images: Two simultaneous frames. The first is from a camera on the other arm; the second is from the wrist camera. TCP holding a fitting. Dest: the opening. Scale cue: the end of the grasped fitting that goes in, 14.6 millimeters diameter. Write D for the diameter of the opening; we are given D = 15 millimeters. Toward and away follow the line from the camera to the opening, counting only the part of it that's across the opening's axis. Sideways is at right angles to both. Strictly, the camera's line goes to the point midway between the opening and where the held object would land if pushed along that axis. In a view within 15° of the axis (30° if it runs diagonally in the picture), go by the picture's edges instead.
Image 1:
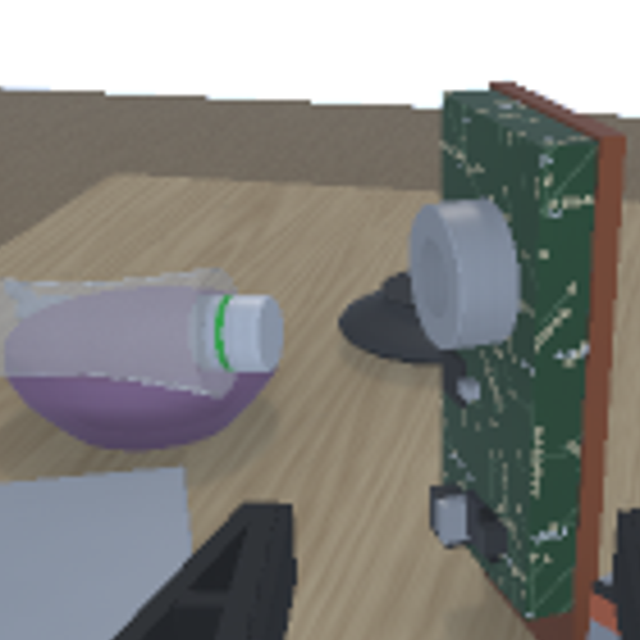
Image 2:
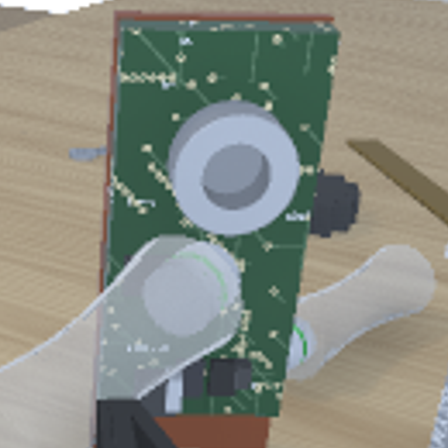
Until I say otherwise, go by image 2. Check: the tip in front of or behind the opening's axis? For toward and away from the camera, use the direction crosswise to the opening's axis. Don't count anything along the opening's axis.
behind

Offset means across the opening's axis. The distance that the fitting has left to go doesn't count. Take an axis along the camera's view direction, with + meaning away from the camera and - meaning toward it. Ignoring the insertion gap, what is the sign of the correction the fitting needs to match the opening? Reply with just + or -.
-

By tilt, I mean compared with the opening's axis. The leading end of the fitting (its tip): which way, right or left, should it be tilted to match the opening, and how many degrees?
Left, 32°

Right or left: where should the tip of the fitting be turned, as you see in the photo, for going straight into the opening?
left
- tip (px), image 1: [270, 334]
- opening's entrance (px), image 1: [433, 278]
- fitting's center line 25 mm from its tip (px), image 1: [149, 330]
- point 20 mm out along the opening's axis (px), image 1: [331, 292]
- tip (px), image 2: [208, 274]
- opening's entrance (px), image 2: [236, 177]
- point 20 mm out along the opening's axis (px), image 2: [252, 210]
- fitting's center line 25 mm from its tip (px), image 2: [146, 326]
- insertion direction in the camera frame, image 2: [0.02, -0.51, 0.86]
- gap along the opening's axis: 0.0295 m
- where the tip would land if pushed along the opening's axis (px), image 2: [189, 220]
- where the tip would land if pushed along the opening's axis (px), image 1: [416, 313]
